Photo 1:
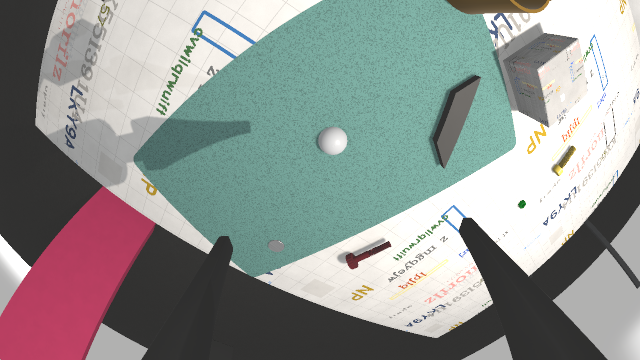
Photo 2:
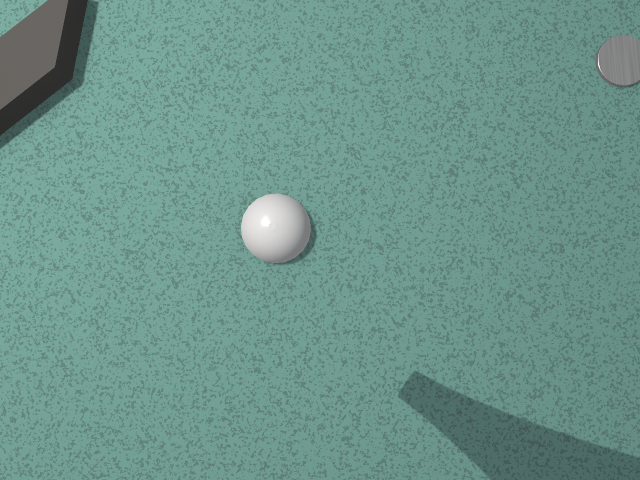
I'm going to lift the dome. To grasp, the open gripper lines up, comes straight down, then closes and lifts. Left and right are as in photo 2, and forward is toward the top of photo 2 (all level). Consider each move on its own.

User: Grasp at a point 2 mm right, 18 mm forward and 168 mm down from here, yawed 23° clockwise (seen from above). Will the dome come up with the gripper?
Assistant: No.

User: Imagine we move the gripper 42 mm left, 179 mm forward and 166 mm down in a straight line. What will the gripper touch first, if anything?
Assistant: Nothing

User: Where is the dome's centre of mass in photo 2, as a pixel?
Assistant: (274, 227)
